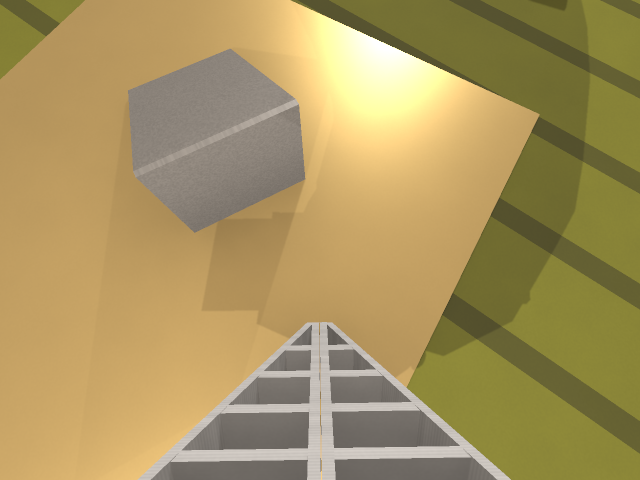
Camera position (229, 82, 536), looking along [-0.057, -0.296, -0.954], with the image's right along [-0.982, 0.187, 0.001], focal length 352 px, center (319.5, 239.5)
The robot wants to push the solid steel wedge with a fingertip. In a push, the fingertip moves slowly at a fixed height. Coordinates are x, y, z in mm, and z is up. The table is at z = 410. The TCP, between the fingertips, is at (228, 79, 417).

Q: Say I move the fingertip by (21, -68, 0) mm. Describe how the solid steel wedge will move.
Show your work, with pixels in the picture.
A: The push goes from (319, 340) to (232, 168).
In the picture, it goes mostly up.
The center of mass is at (214, 132). Projected to the push's height, it's at (220, 145).
The push's line passes through the center of mass.
Pushing up, through the center of mass, slides it with almost no turn.
Answer: It slides along with almost no turn.

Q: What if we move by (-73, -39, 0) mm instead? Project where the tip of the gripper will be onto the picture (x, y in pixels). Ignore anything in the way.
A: (495, 194)
